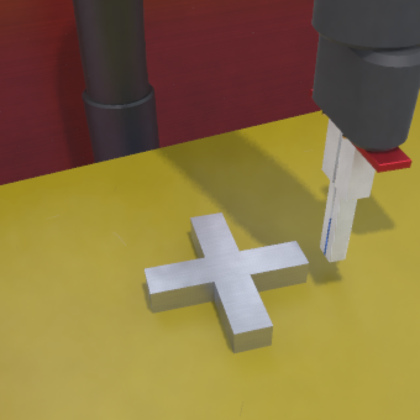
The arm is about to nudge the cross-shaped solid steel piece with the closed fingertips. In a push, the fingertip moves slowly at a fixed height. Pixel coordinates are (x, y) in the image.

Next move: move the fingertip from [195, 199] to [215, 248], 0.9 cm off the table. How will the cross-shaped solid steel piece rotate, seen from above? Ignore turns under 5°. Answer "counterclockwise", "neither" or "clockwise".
neither
